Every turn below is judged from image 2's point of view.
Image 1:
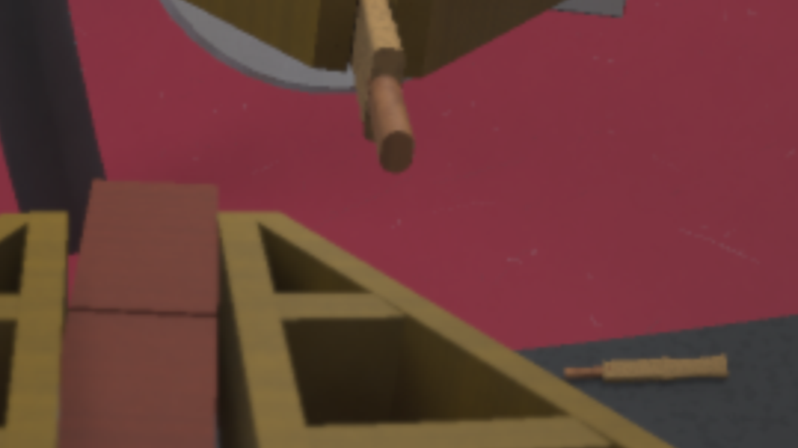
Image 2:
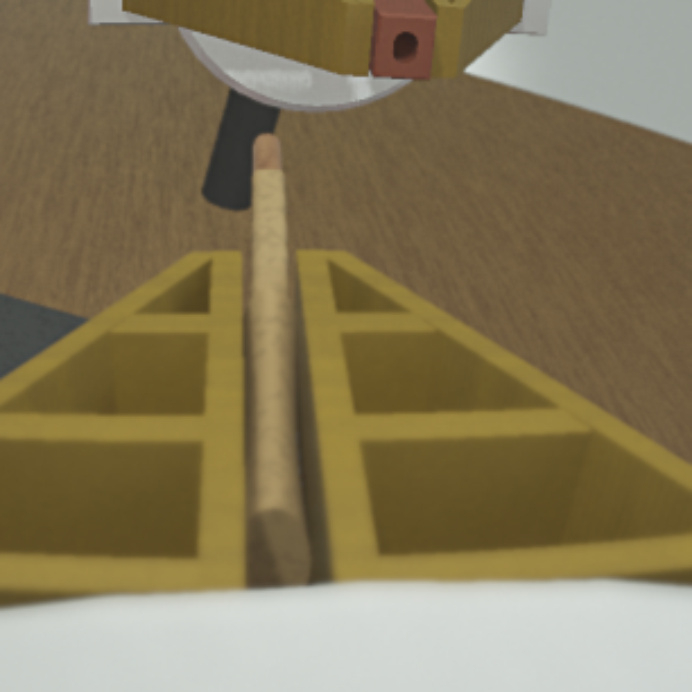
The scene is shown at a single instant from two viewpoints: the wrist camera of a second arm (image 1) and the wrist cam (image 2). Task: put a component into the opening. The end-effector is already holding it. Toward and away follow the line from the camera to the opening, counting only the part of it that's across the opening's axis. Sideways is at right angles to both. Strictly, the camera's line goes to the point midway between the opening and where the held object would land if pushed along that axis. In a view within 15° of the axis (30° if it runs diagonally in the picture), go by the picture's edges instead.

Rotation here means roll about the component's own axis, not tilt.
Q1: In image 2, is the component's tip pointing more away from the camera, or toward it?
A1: Away
